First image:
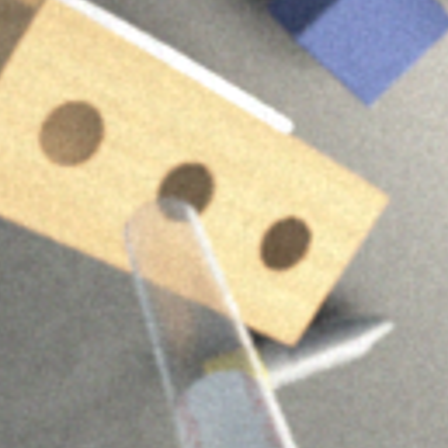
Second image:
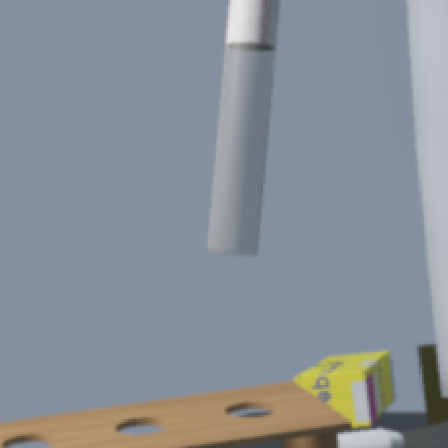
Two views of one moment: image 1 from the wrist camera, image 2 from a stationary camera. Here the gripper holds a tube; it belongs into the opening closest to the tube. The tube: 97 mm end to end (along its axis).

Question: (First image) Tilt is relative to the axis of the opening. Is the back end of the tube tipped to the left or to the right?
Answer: left
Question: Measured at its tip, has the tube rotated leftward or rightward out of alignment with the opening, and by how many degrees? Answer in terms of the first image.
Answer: Rightward, 16°
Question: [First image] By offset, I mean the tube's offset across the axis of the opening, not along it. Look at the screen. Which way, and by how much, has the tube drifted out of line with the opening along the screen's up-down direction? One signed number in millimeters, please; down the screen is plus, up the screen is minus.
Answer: +3.2 mm
